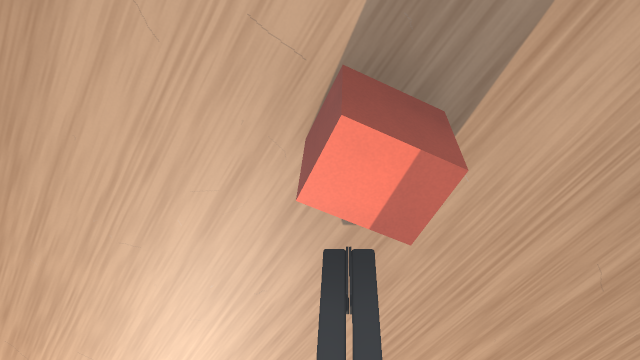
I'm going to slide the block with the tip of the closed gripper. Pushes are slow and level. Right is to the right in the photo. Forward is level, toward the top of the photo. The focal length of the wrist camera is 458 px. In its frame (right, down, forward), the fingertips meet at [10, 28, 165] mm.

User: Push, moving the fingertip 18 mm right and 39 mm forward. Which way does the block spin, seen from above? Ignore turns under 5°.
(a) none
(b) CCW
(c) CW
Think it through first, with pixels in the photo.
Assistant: The push goes from [348, 256] to [411, 165].
In the photo, it goes mostly up.
The center of mass is at [375, 152]. Projected to the push's height, it's at [374, 138].
The push's line passes right of the center of mass.
Pushing up, right of the center of mass, turns it counterclockwise.
Answer: b
